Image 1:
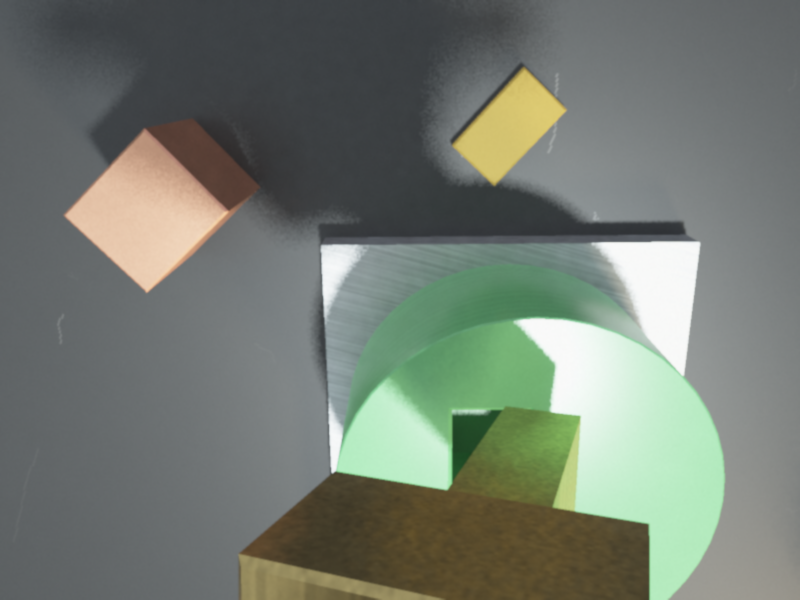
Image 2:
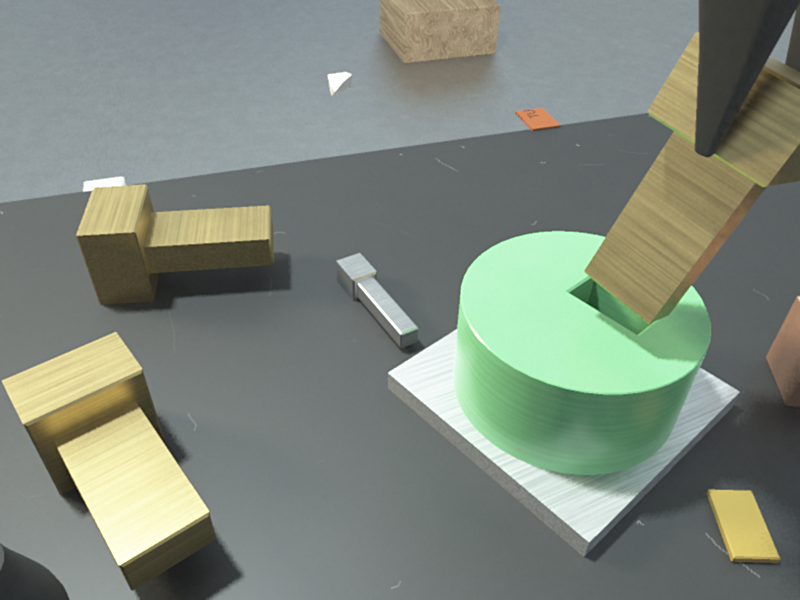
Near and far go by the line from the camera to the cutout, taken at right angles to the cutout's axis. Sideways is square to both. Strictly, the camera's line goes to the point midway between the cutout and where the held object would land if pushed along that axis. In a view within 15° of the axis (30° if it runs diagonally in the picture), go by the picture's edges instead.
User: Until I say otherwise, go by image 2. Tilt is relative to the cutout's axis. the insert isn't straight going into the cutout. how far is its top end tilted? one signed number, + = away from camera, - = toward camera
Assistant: +13°
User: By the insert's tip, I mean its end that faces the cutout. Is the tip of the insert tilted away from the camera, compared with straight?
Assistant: No
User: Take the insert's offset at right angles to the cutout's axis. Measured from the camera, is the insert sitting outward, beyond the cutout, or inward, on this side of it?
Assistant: Inward
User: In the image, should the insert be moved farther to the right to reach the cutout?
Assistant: No
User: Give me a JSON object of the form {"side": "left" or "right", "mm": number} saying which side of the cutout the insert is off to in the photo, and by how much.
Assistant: {"side": "right", "mm": 2.7}
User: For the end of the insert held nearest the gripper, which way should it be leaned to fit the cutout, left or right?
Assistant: left
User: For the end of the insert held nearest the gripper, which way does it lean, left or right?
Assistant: right
